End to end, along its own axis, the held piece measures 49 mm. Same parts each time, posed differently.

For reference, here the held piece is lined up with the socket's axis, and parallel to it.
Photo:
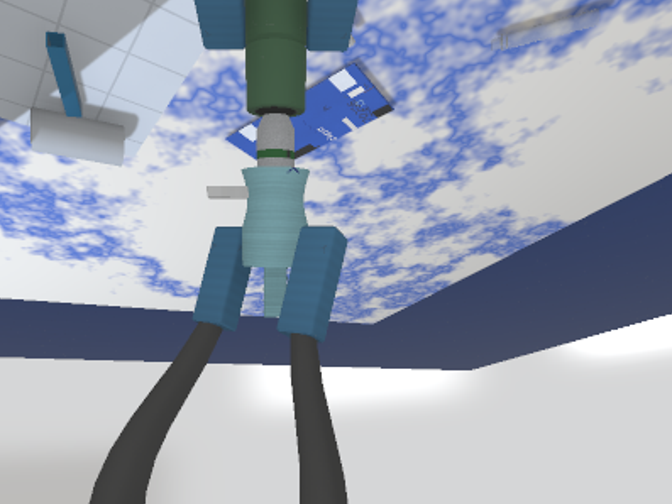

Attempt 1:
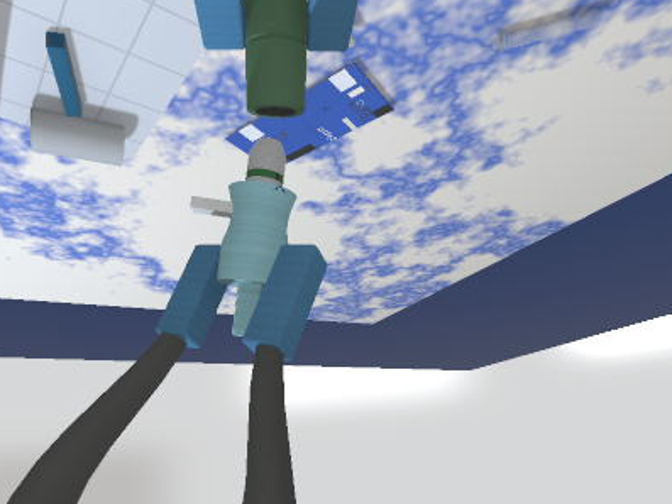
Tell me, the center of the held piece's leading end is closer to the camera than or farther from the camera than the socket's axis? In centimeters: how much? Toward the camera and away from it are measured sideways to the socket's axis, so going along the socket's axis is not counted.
farther, 0.1 cm
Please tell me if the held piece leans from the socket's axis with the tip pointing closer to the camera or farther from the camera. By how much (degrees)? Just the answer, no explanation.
farther, 13°
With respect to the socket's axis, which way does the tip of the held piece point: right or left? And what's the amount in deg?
right, 7°
